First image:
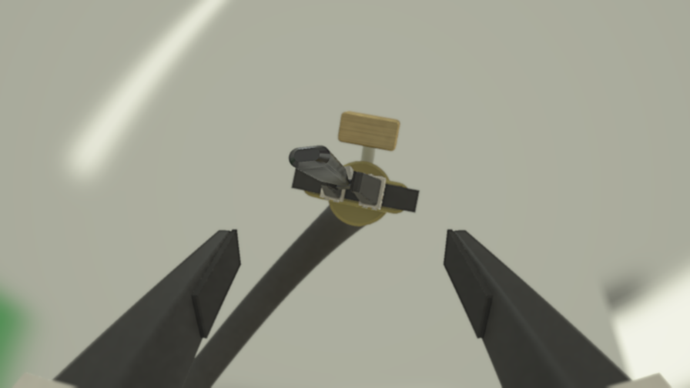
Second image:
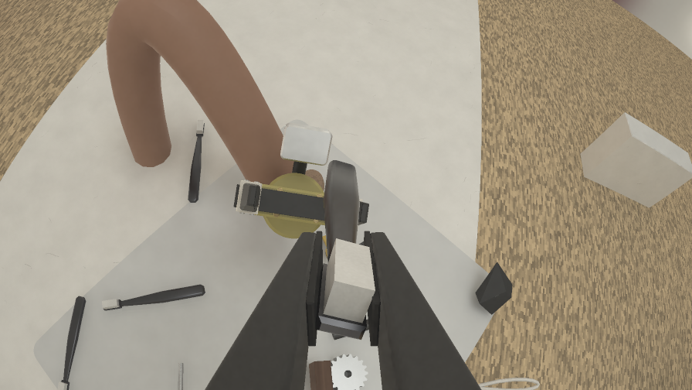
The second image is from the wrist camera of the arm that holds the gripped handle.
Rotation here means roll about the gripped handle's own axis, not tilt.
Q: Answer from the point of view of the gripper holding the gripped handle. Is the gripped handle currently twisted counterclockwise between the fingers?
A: No
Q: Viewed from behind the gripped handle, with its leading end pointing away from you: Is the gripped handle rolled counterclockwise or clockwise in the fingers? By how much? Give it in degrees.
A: Clockwise, 16°
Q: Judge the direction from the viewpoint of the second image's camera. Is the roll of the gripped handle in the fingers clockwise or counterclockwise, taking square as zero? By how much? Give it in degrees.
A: Clockwise, 16°
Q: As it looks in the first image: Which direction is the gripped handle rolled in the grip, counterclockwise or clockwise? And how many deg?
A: Counterclockwise, 16°
